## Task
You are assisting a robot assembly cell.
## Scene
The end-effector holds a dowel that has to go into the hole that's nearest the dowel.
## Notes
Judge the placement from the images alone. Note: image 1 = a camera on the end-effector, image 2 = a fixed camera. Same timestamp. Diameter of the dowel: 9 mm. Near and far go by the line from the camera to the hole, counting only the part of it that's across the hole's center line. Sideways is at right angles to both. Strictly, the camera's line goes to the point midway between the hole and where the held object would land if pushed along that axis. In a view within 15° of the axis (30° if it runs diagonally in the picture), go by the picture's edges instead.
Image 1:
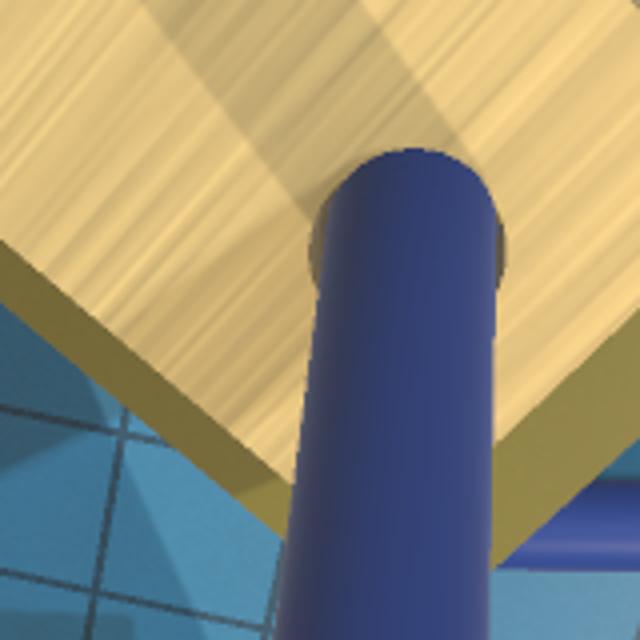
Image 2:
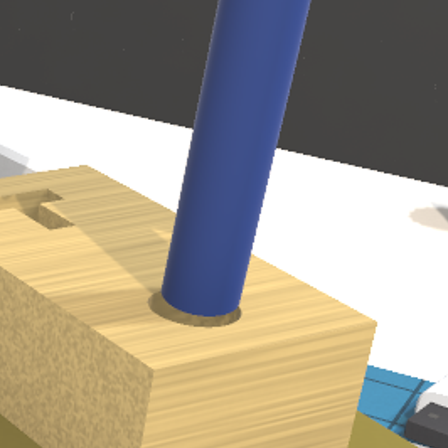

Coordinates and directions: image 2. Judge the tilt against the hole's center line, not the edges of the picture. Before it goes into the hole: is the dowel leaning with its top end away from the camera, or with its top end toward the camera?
toward
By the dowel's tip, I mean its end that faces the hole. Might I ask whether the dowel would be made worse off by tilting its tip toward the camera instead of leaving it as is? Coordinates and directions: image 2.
No
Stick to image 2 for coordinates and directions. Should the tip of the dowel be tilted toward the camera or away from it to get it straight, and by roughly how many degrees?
Toward the camera, 8°
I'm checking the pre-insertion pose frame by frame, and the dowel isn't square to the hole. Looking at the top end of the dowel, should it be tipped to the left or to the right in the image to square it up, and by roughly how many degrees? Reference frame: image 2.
To the left, about 2°
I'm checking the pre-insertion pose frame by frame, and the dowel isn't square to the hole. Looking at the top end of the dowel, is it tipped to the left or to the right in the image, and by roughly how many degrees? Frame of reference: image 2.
To the right, about 2°
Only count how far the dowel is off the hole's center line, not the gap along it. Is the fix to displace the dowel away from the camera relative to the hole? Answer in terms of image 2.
No
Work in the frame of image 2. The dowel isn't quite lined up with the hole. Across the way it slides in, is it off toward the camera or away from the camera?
away
